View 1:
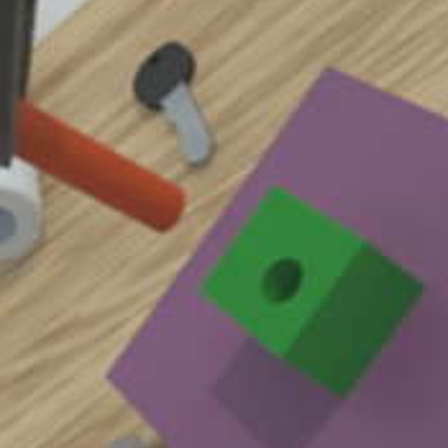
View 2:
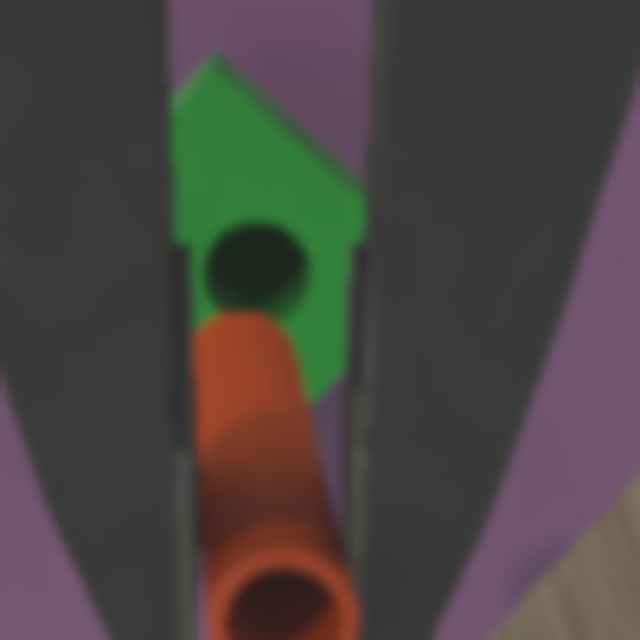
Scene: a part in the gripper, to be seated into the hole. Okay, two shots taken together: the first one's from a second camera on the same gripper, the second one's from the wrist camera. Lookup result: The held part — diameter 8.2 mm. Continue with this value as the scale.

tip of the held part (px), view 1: x=167, y=209
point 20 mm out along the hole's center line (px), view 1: x=205, y=228
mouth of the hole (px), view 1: x=281, y=280
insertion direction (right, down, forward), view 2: [-0.01, -0.23, 0.97]
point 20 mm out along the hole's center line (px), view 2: x=255, y=316
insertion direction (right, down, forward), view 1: [0.73, 0.50, 0.47]
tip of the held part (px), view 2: x=240, y=368
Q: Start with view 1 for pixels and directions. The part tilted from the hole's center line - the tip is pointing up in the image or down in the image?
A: up
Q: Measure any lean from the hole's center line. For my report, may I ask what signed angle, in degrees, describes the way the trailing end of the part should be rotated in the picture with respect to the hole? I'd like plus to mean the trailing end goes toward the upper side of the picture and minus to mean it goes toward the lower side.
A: +5°
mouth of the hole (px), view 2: x=256, y=273
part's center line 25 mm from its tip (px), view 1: x=49, y=145
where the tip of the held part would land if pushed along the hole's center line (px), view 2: x=243, y=307
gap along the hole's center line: 26 mm
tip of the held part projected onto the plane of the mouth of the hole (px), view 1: x=268, y=278
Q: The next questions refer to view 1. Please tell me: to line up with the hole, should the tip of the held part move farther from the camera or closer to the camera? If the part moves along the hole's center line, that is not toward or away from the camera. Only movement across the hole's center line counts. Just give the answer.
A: closer
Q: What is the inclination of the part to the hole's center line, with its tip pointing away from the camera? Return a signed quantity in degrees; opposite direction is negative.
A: -1
